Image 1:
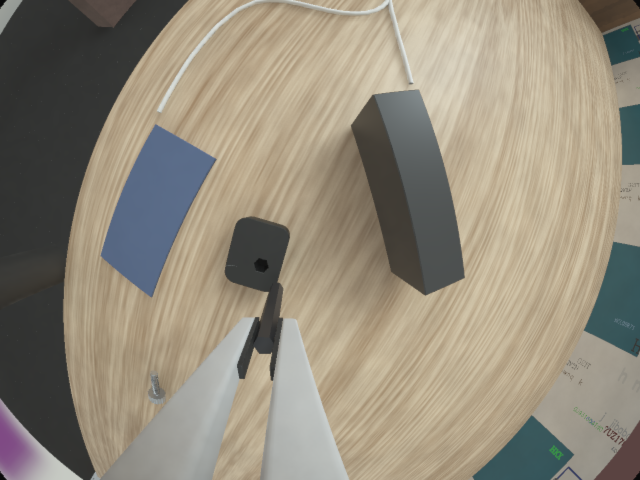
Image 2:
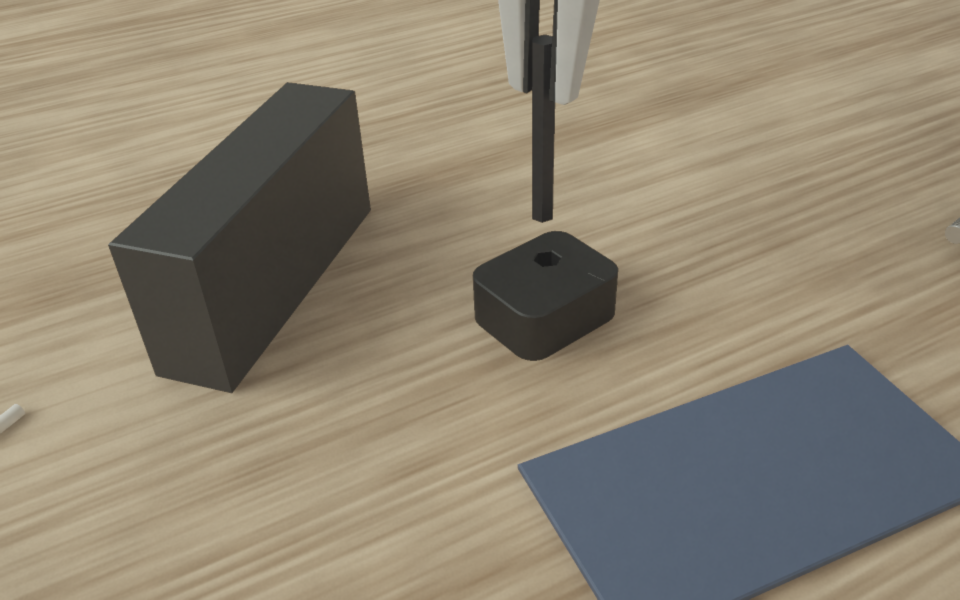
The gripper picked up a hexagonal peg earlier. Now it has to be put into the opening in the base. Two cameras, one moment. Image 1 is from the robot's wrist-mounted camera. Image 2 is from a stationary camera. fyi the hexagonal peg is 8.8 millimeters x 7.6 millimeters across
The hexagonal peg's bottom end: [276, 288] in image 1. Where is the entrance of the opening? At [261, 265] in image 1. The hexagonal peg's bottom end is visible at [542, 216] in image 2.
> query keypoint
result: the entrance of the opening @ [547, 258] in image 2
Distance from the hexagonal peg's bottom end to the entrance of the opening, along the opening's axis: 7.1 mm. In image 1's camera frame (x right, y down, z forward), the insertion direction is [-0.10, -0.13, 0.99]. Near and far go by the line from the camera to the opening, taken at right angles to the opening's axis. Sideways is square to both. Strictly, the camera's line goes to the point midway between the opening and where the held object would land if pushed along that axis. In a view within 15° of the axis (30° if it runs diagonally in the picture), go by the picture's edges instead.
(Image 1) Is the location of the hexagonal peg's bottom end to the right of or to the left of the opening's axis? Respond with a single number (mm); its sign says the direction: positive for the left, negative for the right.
-14.6
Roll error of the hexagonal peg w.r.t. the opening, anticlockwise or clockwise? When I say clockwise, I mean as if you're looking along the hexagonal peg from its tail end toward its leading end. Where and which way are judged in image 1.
anticlockwise
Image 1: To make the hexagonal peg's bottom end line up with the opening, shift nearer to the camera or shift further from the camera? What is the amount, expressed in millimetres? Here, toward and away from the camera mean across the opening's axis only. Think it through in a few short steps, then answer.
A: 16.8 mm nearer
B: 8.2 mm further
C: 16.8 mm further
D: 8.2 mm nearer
Image 1: leading end at [276, 288], opening at [261, 265]
Image 2: leading end at [542, 216], opening at [547, 258]
Let g be the gap along the axis, d the offset away from image 1's camera, and s the offset to the right in image 1
s ≈ 14.6 mm
In image 1 it looks 7.4 mm out along the axis: 0.27 g + 0.95 d - 0.16 s = 7.4
In image 2 it looks 15.6 mm out along the axis: 0.81 g + 0.35 d + 0.48 s = 15.6
Solving: g = 7.0 mm, d = 8.2 mm
Final answer: D
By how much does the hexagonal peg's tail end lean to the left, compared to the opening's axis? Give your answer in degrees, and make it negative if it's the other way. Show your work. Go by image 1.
Leading end at [276, 288]
50 mm back along its center line: [268, 324]
If it were straight, that would be at [268, 324]
The difference has a component of 0.0 px to the left
At about 2.26 px/mm, that's 0.0 / 2.26 = 0.0 mm
Its tail end leans asin(0.0 / 50) = 0° that way
Final answer: 0
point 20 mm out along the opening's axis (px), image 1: [256, 273]
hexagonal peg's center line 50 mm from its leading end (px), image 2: [543, 91]
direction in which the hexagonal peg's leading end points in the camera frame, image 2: [0.03, 0.77, 0.63]
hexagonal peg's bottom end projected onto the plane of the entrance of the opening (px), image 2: [542, 232]
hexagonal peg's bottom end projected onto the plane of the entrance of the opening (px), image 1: [277, 285]
